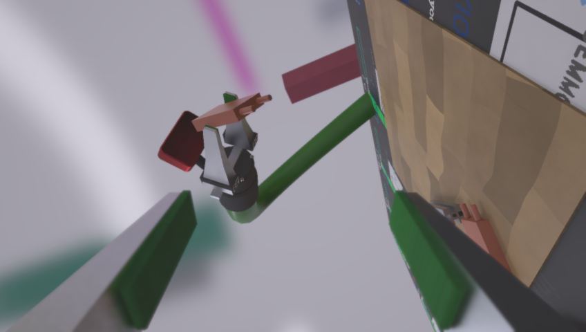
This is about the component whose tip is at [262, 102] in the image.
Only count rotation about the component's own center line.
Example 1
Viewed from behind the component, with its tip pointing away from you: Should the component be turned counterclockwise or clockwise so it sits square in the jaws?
clockwise

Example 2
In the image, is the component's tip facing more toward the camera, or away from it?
toward

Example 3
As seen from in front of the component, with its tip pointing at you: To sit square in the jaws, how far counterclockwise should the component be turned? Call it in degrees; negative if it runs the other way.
23.4
